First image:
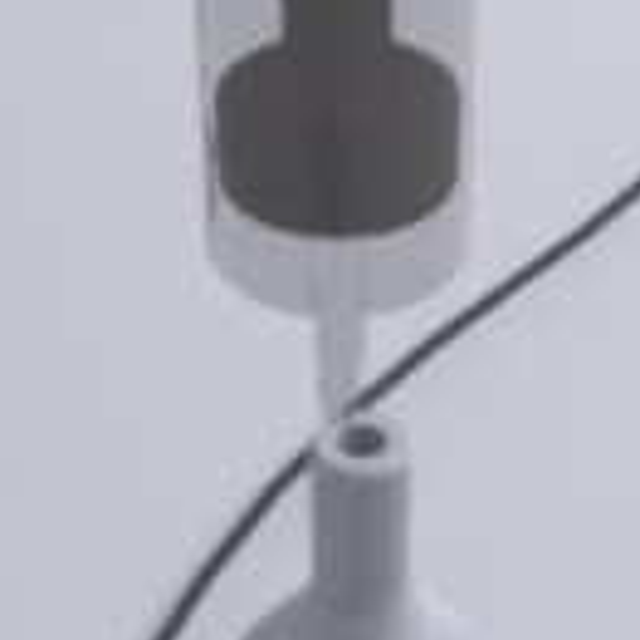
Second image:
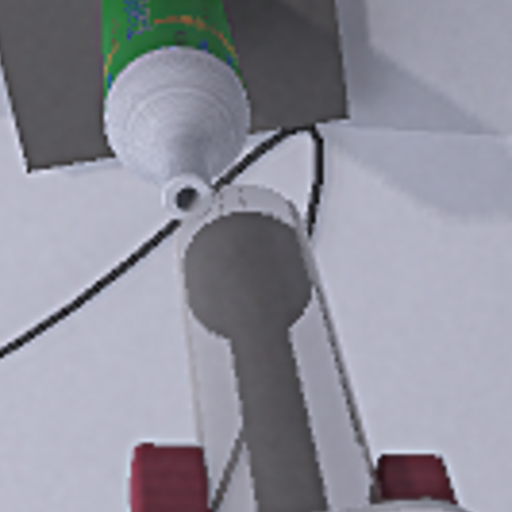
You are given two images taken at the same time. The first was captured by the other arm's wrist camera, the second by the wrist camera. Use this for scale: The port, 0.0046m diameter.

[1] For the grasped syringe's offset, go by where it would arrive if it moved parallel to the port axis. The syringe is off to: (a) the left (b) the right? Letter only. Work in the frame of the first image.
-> a
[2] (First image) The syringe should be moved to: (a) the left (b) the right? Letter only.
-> b
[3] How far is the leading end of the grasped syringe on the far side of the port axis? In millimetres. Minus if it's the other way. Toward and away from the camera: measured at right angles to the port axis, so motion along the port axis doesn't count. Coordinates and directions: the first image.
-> -8.4
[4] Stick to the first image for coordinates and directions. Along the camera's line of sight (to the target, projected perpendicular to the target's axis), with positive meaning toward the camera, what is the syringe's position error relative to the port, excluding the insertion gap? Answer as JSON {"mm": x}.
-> {"mm": 8.4}
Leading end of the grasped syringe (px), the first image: [340, 412]
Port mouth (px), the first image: [361, 440]
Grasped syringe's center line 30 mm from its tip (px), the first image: [337, 80]
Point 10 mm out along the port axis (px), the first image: [361, 343]
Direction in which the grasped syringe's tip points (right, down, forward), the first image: [0.00, 0.71, 0.71]
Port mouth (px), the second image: [188, 199]
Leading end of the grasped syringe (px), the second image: [229, 192]
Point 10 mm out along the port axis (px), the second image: [192, 229]
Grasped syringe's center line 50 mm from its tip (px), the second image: [267, 378]
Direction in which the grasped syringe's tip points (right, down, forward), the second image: [0.03, -0.57, 0.82]
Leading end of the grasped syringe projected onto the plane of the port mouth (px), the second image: [224, 165]
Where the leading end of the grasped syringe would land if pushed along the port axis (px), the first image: [340, 505]
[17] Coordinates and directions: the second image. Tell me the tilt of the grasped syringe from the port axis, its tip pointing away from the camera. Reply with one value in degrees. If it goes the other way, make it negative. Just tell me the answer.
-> 0.3
